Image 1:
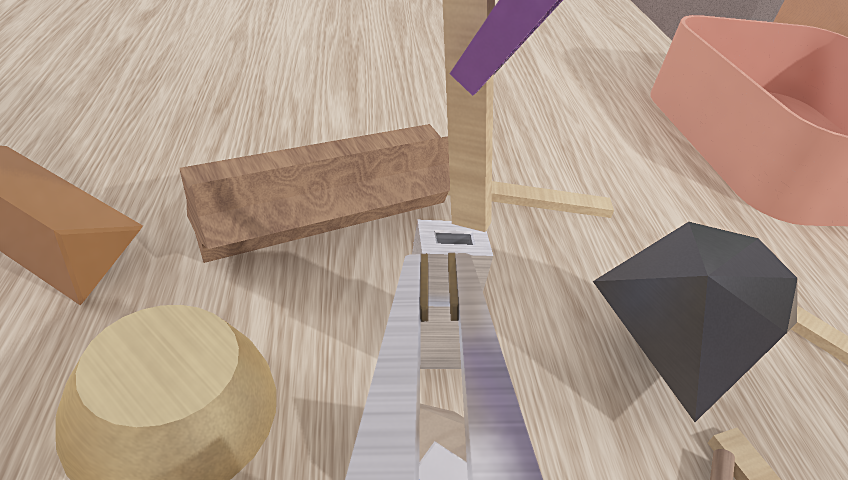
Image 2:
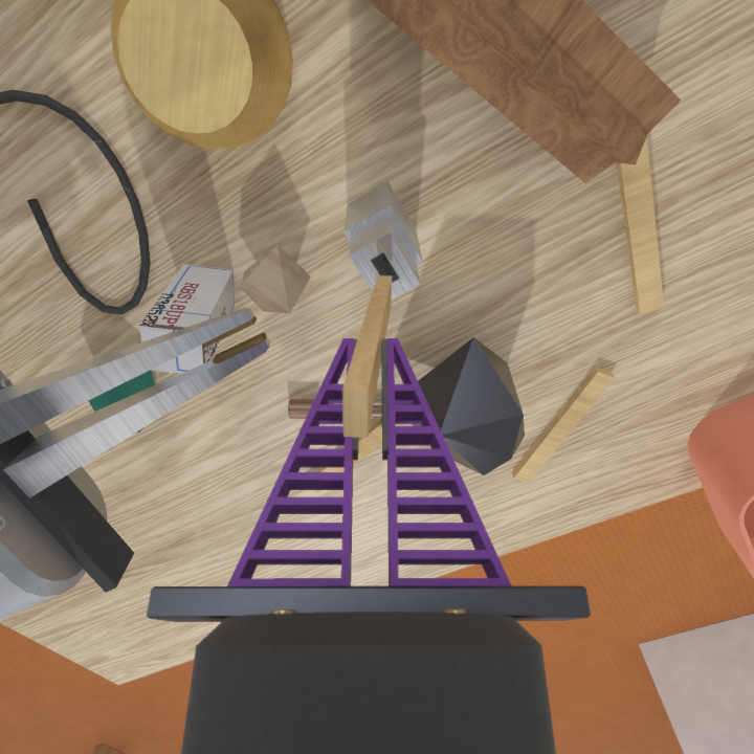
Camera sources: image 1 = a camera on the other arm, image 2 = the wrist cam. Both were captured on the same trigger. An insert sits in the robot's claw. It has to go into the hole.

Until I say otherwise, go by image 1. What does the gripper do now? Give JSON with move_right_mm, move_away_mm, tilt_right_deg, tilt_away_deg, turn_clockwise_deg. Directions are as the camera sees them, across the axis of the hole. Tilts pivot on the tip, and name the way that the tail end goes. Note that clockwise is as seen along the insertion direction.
{"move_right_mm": -4.2, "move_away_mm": 1.5, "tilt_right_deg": 11, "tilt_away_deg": 3, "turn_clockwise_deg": -31}
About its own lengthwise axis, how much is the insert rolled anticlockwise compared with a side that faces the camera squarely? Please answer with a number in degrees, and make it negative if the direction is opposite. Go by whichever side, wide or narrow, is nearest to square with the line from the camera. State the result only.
-23
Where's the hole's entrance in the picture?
(454, 237)
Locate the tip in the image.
(471, 223)
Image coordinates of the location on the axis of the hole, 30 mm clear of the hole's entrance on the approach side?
(472, 159)
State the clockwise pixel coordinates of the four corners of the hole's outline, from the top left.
(435, 231), (470, 232), (473, 243), (437, 242)
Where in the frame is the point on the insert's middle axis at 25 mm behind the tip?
(470, 155)
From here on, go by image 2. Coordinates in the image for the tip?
(384, 291)
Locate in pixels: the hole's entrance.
(385, 270)
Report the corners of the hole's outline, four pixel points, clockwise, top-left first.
(370, 260), (383, 253), (399, 279), (386, 286)
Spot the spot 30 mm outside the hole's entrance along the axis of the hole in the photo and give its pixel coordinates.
(387, 309)
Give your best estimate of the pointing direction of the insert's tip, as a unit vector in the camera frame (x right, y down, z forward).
[0.08, -0.43, 0.90]
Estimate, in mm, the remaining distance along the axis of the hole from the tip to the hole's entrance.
8.3 mm
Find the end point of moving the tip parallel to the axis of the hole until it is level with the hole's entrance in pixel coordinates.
(383, 281)
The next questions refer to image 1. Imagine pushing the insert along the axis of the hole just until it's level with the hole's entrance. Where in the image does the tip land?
(466, 243)
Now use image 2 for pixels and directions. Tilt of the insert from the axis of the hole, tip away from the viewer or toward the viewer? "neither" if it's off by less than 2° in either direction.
Away
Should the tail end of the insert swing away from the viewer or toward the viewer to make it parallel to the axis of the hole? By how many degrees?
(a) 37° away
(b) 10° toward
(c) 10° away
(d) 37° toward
c
